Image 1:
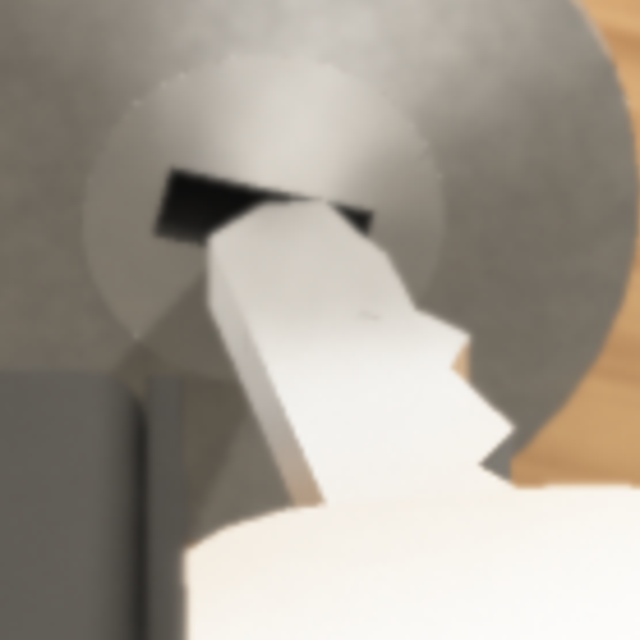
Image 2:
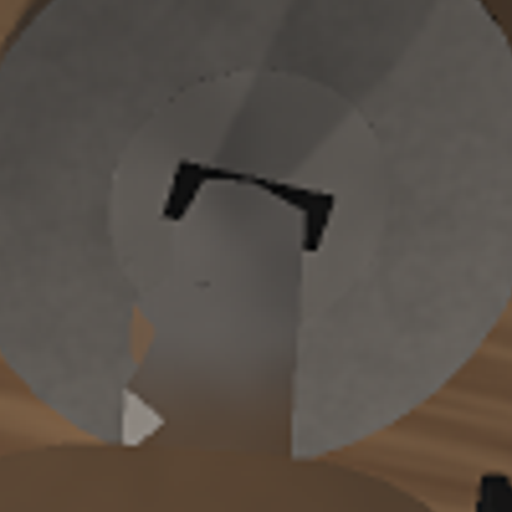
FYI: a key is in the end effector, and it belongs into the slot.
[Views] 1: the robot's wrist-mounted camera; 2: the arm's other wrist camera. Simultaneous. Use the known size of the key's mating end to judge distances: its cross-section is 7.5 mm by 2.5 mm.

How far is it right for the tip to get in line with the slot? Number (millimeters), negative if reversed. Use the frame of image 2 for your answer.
1
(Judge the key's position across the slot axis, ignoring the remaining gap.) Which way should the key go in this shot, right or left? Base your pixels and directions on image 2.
It should go right.
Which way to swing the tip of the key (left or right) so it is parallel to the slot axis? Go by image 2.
left
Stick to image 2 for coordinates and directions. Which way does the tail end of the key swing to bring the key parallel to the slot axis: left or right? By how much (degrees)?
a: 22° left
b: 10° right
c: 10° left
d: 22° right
b
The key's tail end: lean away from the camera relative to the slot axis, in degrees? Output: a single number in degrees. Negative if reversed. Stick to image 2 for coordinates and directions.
1
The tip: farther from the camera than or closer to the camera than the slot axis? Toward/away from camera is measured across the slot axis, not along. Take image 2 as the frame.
closer
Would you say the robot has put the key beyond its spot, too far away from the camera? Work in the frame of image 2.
No
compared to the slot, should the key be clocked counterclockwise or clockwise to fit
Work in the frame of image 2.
clockwise
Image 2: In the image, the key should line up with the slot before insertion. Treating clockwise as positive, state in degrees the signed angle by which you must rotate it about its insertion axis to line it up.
+13°
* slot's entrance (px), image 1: (263, 223)
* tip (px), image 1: (294, 234)
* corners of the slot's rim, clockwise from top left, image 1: (170, 166), (375, 211), (354, 279), (151, 235)
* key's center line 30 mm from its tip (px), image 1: (475, 595)
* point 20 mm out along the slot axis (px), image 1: (277, 487)
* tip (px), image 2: (226, 204)
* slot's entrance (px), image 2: (248, 206)
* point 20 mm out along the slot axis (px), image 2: (303, 381)
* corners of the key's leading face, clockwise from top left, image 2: (204, 178), (251, 181), (247, 230), (200, 227)
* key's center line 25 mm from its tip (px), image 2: (196, 468)
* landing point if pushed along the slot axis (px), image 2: (225, 201)
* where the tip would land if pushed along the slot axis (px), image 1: (294, 229)
